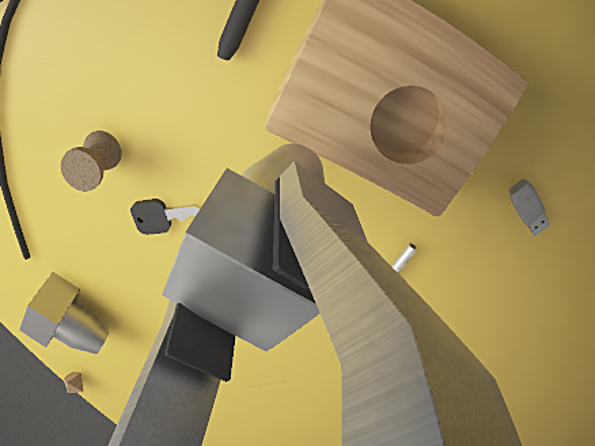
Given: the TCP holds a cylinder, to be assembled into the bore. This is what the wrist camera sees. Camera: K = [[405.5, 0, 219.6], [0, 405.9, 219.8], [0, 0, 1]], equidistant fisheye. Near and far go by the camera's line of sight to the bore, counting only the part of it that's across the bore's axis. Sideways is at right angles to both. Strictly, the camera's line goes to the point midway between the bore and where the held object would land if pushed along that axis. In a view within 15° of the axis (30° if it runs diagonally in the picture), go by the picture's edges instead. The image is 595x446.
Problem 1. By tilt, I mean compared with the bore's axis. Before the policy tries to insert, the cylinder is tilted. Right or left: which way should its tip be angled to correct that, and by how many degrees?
Left, 19 degrees
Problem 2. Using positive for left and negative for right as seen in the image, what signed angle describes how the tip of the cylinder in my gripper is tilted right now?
-19°
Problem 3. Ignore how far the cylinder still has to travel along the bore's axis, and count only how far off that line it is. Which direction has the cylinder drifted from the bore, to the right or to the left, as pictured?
It has drifted to the left.
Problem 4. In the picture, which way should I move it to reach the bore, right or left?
right
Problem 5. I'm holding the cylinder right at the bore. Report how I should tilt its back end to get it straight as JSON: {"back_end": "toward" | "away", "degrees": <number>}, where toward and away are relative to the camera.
{"back_end": "toward", "degrees": 8}
